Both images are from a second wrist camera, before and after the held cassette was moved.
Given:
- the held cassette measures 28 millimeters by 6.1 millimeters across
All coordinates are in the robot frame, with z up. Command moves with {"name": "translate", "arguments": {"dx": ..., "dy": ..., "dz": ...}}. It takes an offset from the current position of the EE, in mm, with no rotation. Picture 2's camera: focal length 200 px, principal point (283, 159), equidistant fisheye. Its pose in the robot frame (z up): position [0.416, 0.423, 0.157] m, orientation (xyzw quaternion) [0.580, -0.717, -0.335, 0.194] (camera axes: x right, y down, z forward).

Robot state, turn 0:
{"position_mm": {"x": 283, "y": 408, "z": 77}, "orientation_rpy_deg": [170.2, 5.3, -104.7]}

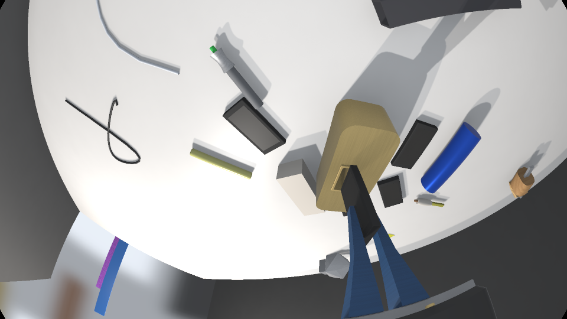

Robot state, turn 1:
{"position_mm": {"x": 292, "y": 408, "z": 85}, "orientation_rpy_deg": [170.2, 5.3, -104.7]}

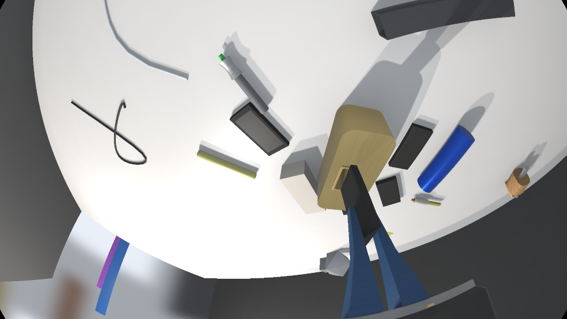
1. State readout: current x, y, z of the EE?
{"x": 292, "y": 408, "z": 85}
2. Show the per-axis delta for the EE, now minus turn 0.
{"x": 9, "y": 0, "z": 8}
